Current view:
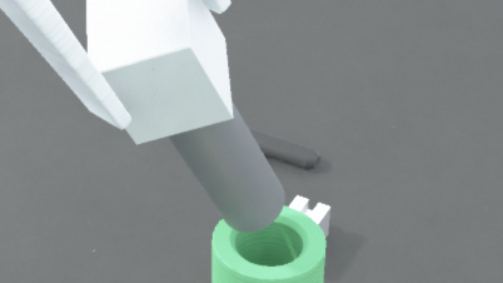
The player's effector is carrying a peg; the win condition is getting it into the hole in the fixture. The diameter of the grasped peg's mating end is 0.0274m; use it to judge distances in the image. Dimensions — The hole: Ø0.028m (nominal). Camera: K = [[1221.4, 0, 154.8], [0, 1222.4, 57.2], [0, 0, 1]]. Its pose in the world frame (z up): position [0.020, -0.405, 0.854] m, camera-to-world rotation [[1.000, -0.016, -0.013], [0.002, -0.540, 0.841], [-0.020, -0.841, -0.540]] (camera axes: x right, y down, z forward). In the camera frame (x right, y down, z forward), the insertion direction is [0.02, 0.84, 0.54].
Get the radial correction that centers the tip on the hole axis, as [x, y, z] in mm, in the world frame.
[6.5, -7.6, 0.0]
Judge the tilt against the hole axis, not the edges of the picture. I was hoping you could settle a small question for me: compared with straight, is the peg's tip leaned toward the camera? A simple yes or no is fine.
No
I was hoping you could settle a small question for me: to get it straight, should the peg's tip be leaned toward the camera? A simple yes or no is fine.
Yes
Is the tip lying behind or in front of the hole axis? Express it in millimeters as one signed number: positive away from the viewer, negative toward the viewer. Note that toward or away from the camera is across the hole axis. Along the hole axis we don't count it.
+7
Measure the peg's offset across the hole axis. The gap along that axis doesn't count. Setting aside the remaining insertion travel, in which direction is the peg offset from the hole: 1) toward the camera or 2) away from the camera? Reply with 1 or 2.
2
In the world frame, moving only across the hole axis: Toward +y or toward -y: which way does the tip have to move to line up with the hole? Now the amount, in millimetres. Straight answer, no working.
-y, 8 mm
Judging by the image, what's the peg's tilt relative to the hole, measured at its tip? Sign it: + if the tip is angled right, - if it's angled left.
19°
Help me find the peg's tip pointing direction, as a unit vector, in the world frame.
[0.35, 0.30, -0.89]
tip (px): [252, 202]
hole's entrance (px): [269, 239]
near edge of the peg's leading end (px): [255, 231]
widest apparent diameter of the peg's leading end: 67 px
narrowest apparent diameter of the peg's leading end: 55 px
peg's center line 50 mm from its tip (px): [210, 136]
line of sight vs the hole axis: 49 deg
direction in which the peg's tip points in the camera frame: [0.37, 0.58, 0.72]
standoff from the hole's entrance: 13 mm
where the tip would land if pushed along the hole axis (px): [251, 227]
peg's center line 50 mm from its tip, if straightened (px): [255, 100]
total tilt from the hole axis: 28 deg
